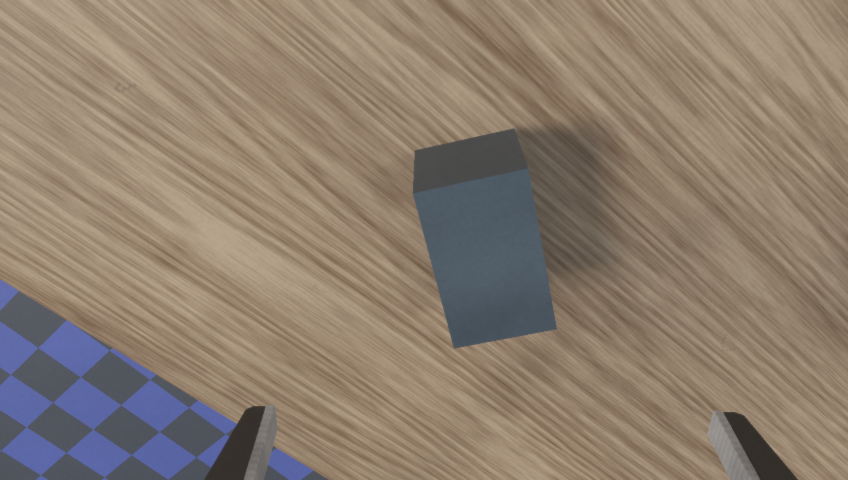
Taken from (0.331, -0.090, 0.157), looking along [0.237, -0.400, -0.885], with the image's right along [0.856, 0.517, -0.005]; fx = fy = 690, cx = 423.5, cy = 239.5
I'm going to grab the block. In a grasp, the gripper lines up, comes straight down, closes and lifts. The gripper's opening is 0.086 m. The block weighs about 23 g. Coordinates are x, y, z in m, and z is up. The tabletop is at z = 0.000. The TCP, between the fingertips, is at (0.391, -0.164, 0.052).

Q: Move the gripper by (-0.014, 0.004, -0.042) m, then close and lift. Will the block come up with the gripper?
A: Yes

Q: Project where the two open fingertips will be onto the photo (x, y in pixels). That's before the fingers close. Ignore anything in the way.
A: (263, 265) and (614, 269)

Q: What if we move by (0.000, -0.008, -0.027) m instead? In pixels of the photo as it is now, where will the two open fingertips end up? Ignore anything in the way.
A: (285, 357) and (646, 362)

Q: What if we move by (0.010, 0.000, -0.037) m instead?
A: (341, 329) and (685, 333)

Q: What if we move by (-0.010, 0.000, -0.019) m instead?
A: (253, 339) and (645, 344)

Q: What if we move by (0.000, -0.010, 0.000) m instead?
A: (254, 449) and (674, 454)

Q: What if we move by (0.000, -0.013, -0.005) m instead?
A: (254, 438) and (658, 442)

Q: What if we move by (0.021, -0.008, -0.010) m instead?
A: (355, 444) and (739, 449)
